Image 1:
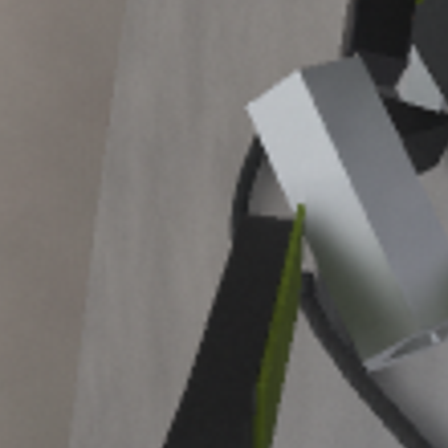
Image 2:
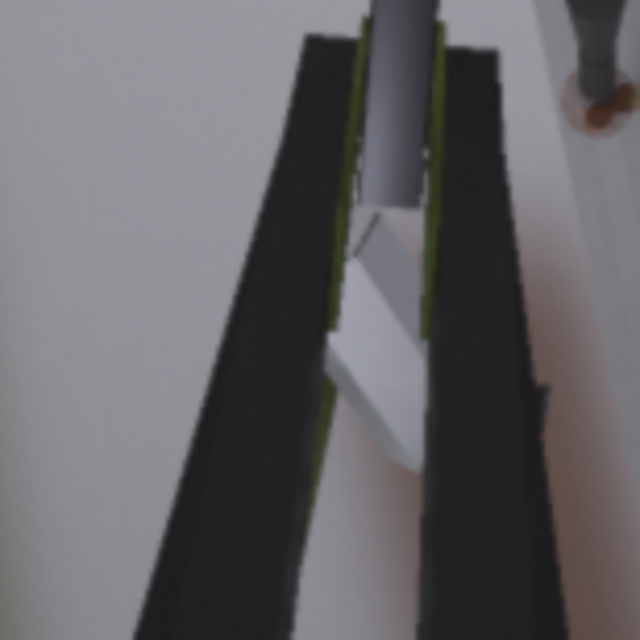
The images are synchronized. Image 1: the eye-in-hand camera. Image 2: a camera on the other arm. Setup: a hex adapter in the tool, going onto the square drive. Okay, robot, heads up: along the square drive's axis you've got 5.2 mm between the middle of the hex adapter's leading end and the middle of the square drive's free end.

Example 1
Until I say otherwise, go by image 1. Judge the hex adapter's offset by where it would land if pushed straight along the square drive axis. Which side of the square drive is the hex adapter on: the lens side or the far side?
the lens side

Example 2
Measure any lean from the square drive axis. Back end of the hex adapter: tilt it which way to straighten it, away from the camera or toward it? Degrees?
Toward the camera, 6°

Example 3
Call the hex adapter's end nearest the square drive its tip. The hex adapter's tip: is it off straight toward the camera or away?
Toward, by 6°.

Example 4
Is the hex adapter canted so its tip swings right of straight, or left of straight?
Left

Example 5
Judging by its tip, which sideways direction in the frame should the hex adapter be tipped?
Right
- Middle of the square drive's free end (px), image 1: (372, 68)
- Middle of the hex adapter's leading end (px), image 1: (306, 89)
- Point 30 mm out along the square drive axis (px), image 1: (337, 345)
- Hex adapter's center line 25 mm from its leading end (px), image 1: (413, 316)
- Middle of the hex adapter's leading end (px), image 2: (317, 241)
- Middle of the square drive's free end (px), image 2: (390, 191)
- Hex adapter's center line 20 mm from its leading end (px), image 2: (412, 381)
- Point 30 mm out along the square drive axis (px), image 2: (371, 421)
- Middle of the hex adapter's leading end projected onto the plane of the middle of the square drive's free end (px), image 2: (320, 197)
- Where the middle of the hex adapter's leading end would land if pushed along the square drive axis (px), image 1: (313, 44)
